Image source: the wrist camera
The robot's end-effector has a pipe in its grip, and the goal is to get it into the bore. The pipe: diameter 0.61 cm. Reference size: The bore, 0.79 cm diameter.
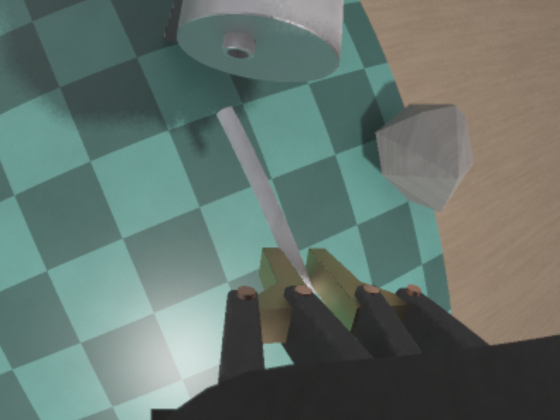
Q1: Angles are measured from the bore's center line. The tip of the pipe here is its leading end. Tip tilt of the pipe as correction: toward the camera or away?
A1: As correction, the tip should be tilted 5° toward the camera.
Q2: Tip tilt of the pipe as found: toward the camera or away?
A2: As found, the tip is tilted 5° away from the camera.
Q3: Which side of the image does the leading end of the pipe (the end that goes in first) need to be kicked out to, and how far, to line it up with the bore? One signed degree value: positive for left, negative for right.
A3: -34°
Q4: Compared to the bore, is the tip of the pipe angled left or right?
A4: Left.
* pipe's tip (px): (224, 111)
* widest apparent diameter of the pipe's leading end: 18 px
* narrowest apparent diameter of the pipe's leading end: 5 px
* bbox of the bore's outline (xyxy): [226, 49, 249, 58]
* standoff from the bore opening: 22 mm
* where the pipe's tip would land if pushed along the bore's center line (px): (233, 54)
